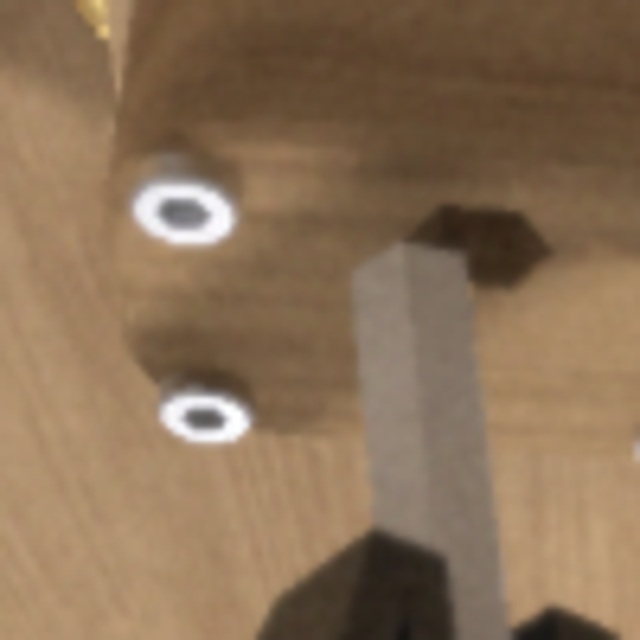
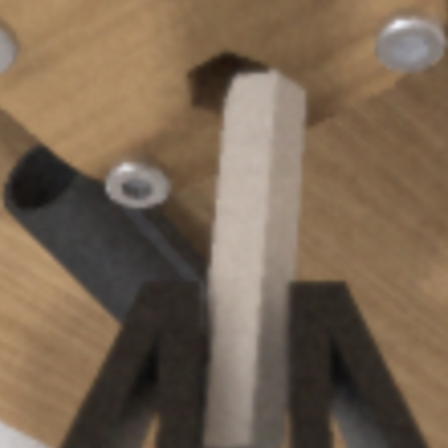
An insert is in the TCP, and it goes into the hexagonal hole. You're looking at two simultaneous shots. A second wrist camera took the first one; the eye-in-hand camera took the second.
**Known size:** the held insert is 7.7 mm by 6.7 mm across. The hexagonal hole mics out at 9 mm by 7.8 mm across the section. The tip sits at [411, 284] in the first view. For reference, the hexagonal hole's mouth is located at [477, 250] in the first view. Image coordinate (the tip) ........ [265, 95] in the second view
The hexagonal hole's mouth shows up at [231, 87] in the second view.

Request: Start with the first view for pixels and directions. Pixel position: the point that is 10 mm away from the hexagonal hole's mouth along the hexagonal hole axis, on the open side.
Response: [468, 393]
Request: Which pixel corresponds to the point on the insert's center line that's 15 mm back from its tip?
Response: [433, 493]
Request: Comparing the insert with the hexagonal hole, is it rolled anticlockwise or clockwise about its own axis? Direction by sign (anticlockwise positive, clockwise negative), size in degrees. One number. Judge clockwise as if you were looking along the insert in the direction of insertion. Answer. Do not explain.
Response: -21
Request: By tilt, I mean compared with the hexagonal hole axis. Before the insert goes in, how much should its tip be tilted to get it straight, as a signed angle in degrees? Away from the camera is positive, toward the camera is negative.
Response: -5°
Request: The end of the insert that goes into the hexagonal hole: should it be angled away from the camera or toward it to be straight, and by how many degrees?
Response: Toward the camera, 5°
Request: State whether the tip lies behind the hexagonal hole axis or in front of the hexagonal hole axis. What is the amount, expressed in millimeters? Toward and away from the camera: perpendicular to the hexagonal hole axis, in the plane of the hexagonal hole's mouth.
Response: in front, 0.3 mm
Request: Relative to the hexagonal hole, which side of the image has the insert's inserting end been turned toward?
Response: Left
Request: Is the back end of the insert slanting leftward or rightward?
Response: It slants rightward.
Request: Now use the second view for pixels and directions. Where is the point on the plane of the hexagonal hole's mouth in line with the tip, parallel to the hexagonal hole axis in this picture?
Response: [265, 73]
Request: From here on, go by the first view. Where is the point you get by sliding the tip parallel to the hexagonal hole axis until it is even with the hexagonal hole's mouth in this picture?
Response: [414, 242]
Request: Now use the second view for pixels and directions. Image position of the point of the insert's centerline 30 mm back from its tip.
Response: [243, 387]
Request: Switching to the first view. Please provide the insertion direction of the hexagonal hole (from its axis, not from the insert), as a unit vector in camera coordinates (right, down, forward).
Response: [0.06, -0.92, 0.40]
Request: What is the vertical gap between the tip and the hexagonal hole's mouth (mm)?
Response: 3.0 mm
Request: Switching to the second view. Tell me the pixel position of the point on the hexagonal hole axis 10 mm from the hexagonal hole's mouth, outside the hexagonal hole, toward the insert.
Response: [229, 166]
